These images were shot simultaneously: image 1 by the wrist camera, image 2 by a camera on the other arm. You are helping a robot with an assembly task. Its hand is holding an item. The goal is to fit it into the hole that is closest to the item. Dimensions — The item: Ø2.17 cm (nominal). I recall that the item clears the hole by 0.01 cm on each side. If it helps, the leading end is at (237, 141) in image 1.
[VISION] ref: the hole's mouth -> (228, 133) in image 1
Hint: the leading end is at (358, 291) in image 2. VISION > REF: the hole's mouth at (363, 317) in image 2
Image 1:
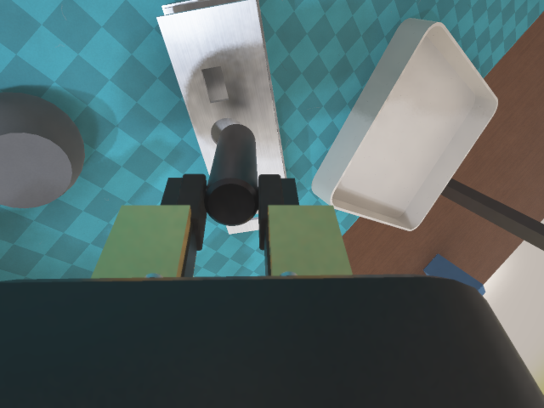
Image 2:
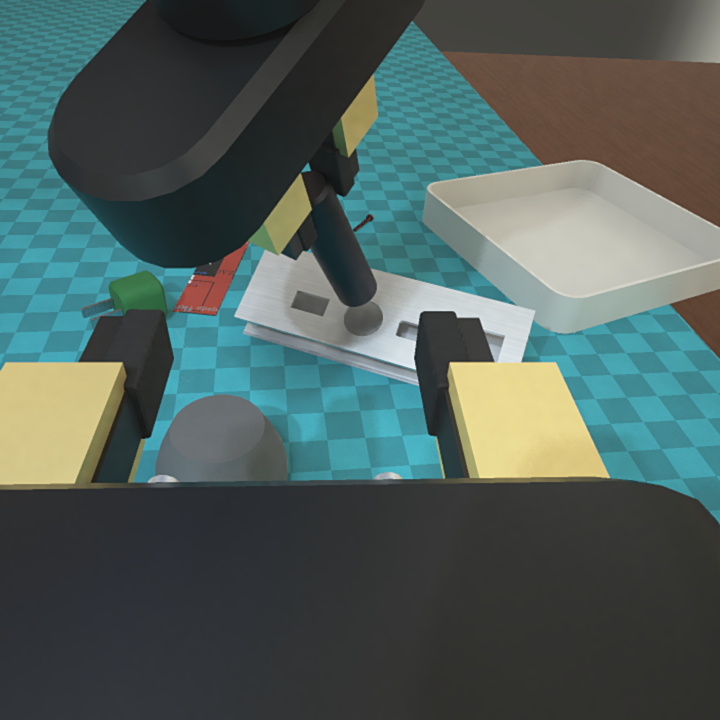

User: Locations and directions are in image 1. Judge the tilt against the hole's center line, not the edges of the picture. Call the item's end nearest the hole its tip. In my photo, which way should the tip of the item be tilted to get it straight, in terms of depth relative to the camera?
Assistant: Toward the camera
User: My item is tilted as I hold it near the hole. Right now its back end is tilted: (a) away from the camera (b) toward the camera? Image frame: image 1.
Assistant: b
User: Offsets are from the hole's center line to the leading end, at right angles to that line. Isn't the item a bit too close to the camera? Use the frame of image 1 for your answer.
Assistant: Yes
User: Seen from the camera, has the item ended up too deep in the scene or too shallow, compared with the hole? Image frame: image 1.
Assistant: Too shallow
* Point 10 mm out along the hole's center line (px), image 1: (227, 142)
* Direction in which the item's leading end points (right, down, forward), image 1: [-0.06, -0.47, 0.88]
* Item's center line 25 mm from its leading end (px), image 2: (343, 263)
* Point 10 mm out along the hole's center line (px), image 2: (361, 309)
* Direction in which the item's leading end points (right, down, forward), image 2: [0.28, 0.45, 0.85]
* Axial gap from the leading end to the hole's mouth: 17.0 mm
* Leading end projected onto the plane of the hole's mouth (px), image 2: (361, 305)
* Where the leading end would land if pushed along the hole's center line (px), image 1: (237, 127)
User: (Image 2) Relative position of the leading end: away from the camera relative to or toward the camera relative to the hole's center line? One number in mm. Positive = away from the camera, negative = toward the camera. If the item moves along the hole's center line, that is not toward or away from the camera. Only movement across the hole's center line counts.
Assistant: 7.5
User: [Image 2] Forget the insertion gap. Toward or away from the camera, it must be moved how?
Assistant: Toward the camera
